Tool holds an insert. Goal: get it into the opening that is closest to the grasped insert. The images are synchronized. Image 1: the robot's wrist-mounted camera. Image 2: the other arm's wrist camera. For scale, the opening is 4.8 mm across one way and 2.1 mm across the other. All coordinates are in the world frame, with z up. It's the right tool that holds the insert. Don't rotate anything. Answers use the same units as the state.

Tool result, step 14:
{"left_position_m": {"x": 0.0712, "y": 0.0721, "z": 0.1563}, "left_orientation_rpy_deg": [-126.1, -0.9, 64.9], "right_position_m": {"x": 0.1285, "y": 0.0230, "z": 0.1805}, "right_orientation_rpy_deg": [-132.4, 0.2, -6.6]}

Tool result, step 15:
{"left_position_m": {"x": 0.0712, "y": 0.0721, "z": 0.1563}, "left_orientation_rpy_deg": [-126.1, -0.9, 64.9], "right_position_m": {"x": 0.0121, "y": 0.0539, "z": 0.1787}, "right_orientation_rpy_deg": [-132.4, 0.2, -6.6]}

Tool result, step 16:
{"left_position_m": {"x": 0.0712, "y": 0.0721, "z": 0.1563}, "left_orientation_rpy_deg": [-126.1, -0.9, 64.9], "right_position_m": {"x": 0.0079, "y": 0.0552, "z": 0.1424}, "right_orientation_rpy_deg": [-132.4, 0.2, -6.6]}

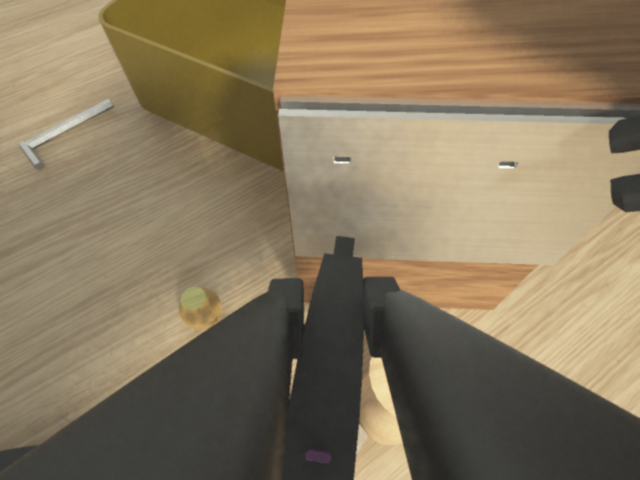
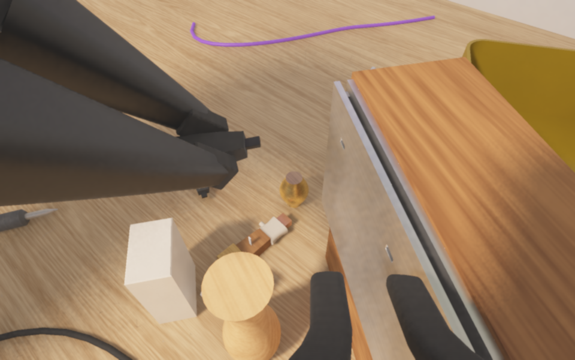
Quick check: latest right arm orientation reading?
[-132.4, 0.2, -6.6]
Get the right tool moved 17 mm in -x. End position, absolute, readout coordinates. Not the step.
{"x": -0.0091, "y": 0.0552, "z": 0.1424}
